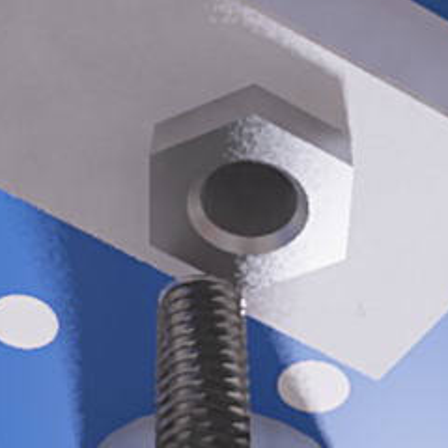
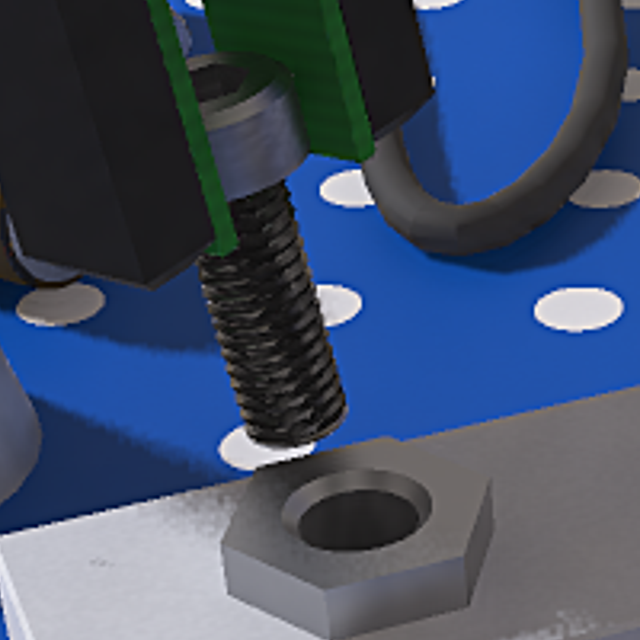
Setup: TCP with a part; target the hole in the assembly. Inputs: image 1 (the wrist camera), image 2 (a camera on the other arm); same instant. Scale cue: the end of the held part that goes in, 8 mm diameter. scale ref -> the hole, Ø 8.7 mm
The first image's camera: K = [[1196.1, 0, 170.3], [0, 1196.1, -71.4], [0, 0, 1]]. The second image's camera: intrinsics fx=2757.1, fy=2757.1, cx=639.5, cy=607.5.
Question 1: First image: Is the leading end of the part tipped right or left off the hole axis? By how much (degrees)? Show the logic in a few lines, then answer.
Leading end at [201, 300]
10 mm back along its center line: [202, 399]
If it were straight, that would be at [192, 389]
The difference has a component of 10.1 px right
At about 12.09 px/mm, that's 10.1 / 12.09 = 0.8 mm
Its rear end leans asin(0.8 / 10) = 5° that way, so its leading end points left
Final answer: 5 degrees left
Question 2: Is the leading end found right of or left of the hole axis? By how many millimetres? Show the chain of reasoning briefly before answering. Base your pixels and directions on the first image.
Leading end at [201, 300], hole at [248, 207]
Gap along the axis ≈ 2.1 mm
Pushed straight in, it lands at [202, 283]
Its miss has a component of 40.2 px left
Scale that way ≈ 11.17 px/mm
Offset = 40.2 / 11.17 = 3.6 mm
Final answer: 3.6 mm left
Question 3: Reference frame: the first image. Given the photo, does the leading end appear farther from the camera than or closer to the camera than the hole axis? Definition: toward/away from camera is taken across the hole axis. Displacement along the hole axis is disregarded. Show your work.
The first image: leading end at [201, 300], hole at [248, 207]
The second image: leading end at [298, 422], hole at [357, 509]
Let g be the gap along the axis, d the offset away from the first image's camera, and s the offset to the right in the first image
s ≈ -3.6 mm
In the first image it looks 8.4 mm out along the axis: 0.65 g + 0.76 d + 0.02 s = 8.4
In the second image it looks -3.6 mm across the axis (right is positive): -0.67 d - 0.74 s = -3.6
Solving: g = 2.1 mm, d = 9.3 mm
Final answer: farther
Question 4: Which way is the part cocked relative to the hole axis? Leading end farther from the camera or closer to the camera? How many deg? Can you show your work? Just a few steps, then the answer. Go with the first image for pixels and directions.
Leading end at [201, 300]
10 mm back along its center line: [202, 399]
If it were straight, that would be at [192, 389]
The difference has a component of 9.8 px farther from the camera
At about 8.53 px/mm, that's 9.8 / 8.53 = 1.1 mm
Its rear end leans asin(1.1 / 10) = 6° that way, so its leading end points closer to the camera
Final answer: 6 degrees closer
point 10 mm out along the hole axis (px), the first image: [244, 290]
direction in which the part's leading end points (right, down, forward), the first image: [0.01, -0.56, 0.83]
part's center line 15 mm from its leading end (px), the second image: [246, 242]
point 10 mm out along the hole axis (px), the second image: [343, 389]
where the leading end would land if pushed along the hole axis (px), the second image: [301, 447]
